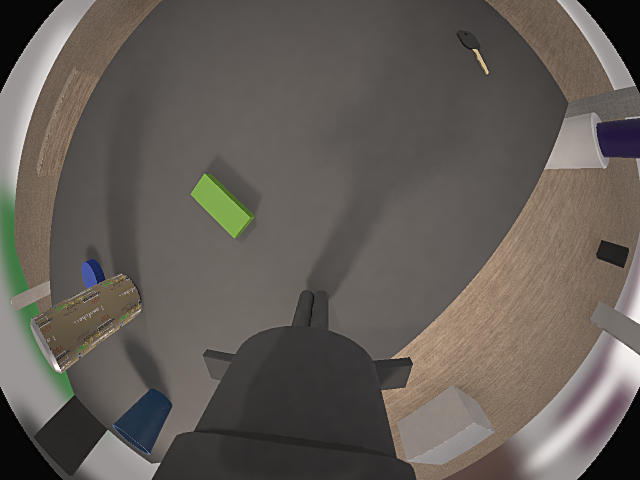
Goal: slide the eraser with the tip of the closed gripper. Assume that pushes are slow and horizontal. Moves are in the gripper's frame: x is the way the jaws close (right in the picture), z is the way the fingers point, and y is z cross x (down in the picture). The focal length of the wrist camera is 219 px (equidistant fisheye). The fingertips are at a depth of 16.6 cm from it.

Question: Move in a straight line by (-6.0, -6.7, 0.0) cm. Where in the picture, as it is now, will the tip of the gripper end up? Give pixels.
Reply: (233, 215)

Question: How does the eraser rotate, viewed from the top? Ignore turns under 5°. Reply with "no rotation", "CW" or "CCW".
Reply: no rotation

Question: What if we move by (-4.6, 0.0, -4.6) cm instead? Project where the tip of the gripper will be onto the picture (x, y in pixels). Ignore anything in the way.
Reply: (237, 330)

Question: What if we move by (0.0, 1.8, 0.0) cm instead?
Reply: (314, 320)
